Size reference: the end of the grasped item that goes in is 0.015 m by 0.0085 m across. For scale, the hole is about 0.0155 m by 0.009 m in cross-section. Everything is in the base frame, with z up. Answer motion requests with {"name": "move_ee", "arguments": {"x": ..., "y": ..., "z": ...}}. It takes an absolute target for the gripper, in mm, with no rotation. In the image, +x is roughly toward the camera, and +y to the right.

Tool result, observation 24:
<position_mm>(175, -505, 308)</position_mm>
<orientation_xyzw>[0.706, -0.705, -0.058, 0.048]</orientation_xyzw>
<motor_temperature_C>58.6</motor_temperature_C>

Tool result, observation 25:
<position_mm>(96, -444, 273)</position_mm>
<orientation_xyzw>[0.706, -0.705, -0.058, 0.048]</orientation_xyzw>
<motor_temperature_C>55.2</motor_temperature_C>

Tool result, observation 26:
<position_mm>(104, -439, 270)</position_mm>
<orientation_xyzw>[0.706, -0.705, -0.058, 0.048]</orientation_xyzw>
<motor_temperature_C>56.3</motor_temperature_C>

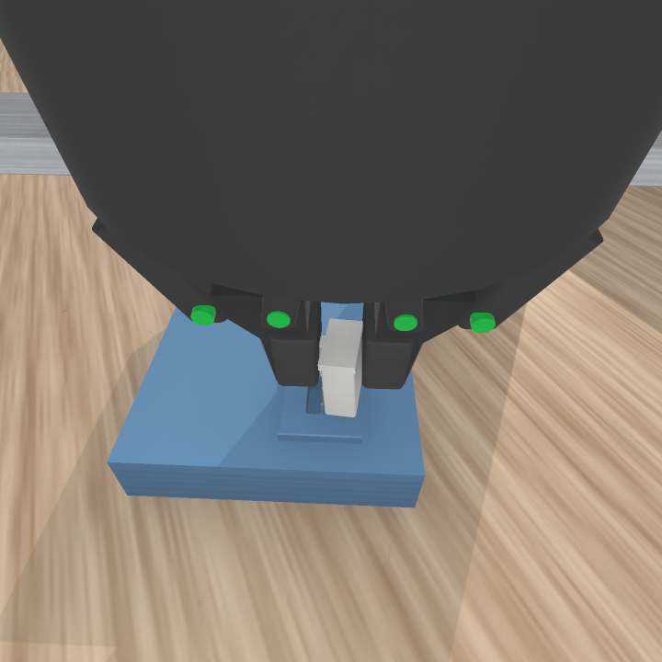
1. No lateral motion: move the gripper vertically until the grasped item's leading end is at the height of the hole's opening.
{"name": "move_ee", "arguments": {"x": 104, "y": -439, "z": 266}}
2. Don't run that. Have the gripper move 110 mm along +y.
{"name": "move_ee", "arguments": {"x": 104, "y": -329, "z": 270}}
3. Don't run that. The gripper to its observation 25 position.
{"name": "move_ee", "arguments": {"x": 96, "y": -444, "z": 273}}
